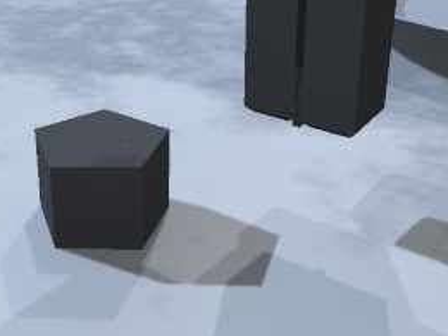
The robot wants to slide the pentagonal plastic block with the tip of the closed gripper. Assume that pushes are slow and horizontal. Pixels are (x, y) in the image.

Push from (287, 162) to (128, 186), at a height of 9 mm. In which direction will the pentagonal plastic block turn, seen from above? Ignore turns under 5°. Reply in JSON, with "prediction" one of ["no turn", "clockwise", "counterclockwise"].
{"prediction": "no turn"}
